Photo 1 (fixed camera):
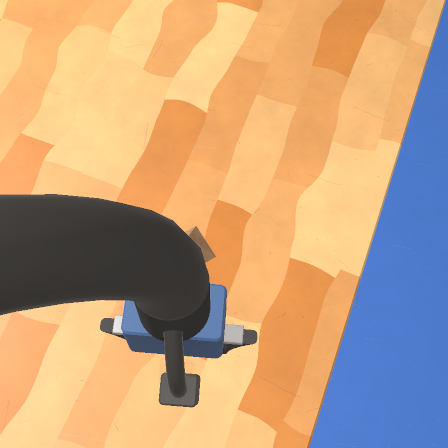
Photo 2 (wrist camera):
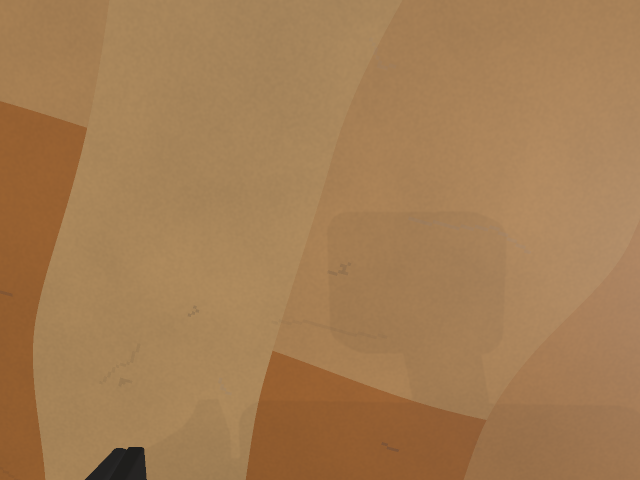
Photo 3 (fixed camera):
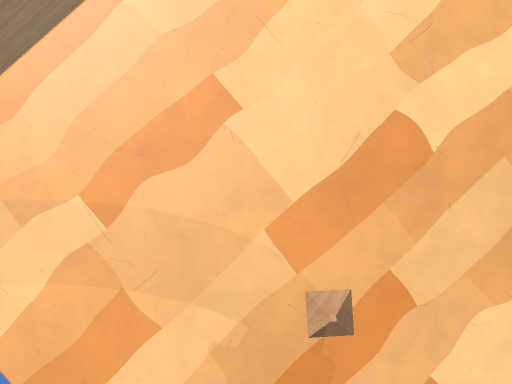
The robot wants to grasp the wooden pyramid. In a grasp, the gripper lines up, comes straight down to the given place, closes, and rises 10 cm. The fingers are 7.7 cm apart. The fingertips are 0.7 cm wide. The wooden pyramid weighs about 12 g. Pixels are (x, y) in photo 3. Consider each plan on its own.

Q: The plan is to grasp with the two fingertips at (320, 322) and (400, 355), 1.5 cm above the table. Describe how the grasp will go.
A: A finger hits the wooden pyramid on the way in.

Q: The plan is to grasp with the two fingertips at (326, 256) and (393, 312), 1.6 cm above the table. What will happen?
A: The fingers miss it, and close on air.
